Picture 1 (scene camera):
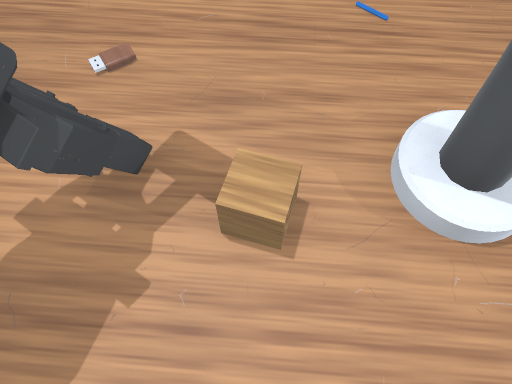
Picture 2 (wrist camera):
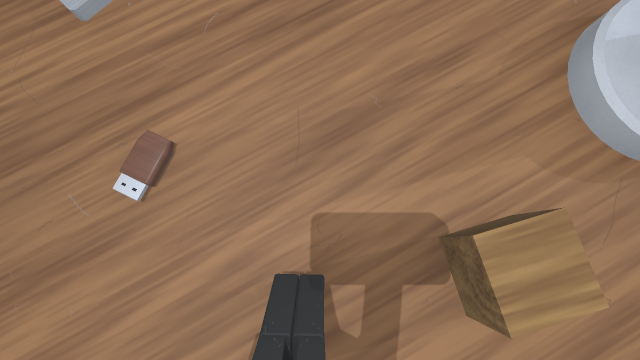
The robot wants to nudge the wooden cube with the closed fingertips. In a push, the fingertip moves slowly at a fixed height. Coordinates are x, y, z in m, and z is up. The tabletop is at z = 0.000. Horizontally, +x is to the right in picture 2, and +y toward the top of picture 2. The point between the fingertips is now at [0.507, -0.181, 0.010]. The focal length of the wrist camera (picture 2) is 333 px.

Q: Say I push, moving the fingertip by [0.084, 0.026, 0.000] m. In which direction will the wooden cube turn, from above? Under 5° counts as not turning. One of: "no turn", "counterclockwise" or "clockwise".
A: clockwise

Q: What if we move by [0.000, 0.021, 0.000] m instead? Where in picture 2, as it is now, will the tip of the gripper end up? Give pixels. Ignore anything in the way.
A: [299, 247]

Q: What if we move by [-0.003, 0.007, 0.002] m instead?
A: [292, 278]
